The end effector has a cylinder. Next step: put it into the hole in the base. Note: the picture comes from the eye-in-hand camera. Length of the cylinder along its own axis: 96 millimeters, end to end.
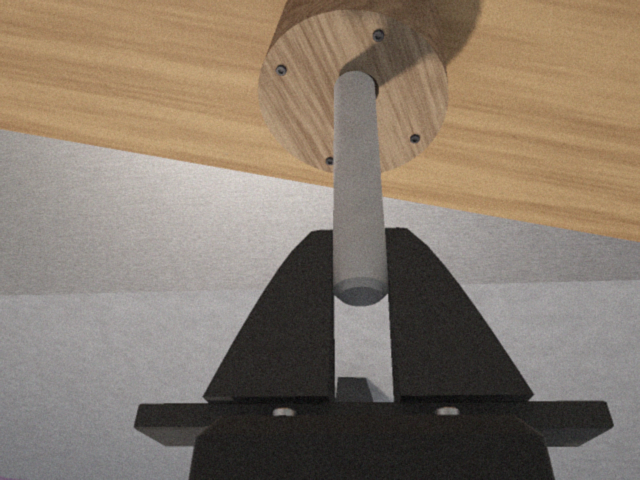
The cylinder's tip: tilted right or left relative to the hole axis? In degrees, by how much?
Left, 6 degrees
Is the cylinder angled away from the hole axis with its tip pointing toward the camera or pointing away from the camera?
Toward
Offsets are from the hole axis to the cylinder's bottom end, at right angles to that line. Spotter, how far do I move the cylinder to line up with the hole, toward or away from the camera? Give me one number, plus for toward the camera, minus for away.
-3.5 mm
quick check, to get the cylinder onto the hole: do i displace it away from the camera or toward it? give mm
away from the camera, 3.5 mm
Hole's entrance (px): (358, 90)
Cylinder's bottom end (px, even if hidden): (354, 85)
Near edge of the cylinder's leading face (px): (355, 72)
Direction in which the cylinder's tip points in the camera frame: [0.01, -0.82, 0.57]
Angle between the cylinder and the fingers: 0 degrees
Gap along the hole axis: 2.2 mm
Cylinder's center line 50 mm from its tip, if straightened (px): (344, 166)
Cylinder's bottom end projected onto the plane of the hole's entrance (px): (354, 82)
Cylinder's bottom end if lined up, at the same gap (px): (358, 93)
